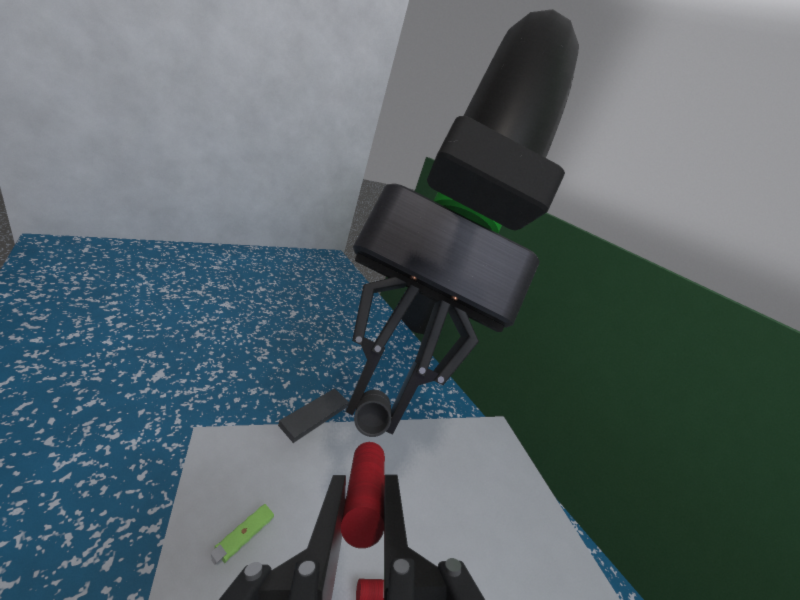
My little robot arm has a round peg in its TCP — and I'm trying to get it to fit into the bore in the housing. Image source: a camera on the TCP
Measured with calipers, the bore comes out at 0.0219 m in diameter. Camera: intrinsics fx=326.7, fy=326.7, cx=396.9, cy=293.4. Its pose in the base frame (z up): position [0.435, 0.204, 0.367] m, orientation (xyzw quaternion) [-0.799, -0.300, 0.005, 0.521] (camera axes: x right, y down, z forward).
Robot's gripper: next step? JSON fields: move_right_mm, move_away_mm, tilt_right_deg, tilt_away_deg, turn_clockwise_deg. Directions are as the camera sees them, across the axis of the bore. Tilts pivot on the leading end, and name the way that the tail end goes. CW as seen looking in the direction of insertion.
{"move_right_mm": 0.0, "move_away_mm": 0.0, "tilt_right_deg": 0, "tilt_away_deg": 0, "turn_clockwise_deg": 0}

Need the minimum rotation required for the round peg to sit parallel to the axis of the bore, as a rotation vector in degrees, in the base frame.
[0, 0, 0]

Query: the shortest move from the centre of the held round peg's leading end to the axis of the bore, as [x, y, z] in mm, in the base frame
[0.0, 0.0, 0.0]

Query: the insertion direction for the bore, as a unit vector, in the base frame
[-0.37, 0.82, -0.42]
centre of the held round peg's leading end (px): (369, 456)
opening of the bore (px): (372, 419)
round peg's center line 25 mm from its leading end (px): (366, 486)
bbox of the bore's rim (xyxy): [356, 403, 388, 434]
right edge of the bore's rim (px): (388, 420)
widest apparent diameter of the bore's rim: 32 px
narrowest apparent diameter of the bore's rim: 31 px
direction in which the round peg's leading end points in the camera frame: [-0.03, -0.05, 1.00]
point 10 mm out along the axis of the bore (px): (372, 425)
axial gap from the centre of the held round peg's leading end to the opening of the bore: 47.8 mm
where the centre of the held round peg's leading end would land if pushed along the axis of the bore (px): (372, 419)
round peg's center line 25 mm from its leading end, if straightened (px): (366, 486)
